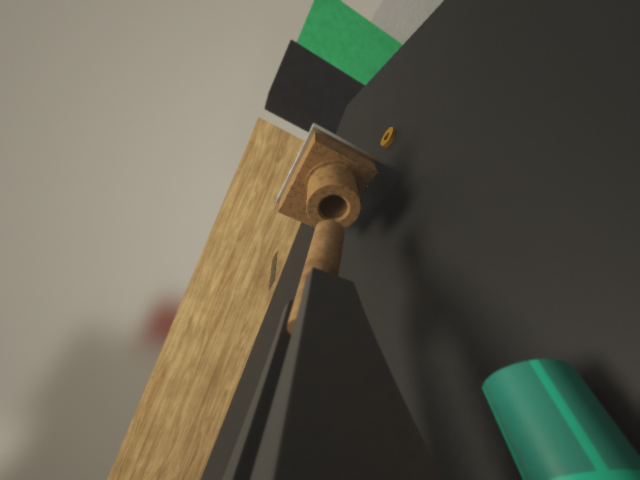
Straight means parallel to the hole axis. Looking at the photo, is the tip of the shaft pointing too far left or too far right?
It's pointing too far right.
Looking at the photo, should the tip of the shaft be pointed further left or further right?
It should be pointed further left.
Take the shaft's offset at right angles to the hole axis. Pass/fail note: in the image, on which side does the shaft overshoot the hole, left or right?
Left
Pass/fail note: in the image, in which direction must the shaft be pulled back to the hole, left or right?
Right
